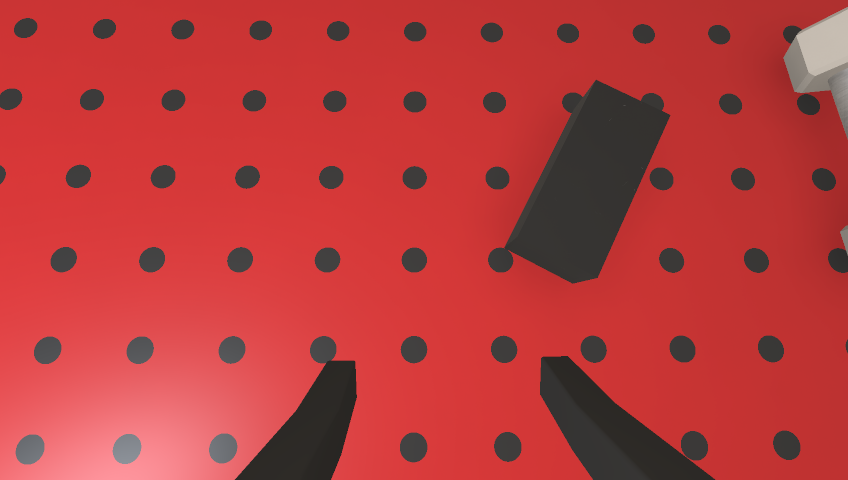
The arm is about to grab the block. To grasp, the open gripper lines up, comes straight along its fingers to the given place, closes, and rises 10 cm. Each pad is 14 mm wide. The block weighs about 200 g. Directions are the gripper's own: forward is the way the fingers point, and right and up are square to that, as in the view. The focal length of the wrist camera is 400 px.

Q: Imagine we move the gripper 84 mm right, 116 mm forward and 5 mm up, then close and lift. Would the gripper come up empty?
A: Yes

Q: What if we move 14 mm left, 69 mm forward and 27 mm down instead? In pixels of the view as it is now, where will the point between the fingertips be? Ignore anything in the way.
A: [411, 361]

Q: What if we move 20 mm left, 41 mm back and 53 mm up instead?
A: [369, 242]
